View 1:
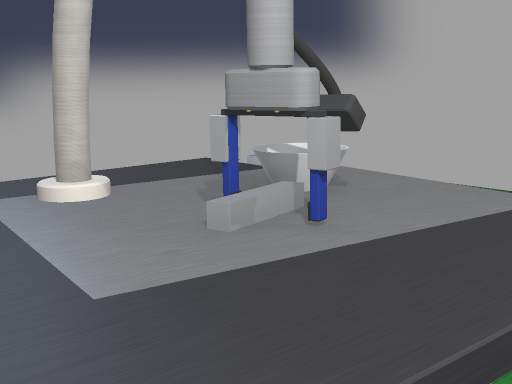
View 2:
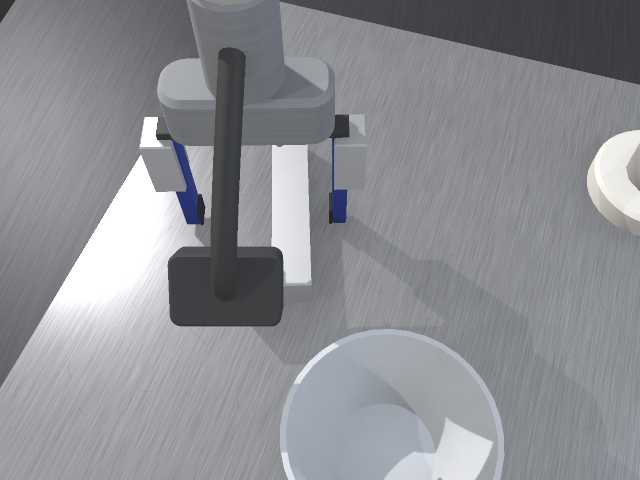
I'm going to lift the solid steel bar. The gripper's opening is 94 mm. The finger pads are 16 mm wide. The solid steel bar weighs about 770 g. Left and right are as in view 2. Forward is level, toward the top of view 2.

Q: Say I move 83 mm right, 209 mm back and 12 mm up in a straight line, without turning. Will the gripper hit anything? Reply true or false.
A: true
